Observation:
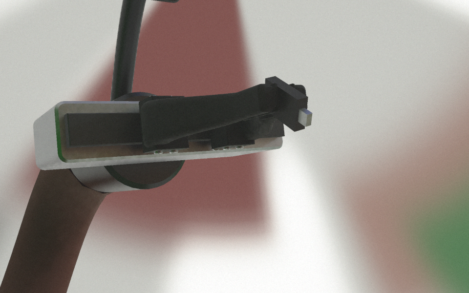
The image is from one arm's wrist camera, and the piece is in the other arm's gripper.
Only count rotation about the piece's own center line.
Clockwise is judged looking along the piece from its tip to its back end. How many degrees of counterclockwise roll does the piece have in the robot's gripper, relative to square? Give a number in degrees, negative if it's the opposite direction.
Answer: +14

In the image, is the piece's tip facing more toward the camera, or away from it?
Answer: Toward

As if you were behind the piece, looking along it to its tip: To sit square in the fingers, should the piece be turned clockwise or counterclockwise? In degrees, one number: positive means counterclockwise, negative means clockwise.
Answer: +14

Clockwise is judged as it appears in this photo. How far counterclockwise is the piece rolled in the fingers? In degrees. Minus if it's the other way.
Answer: +14
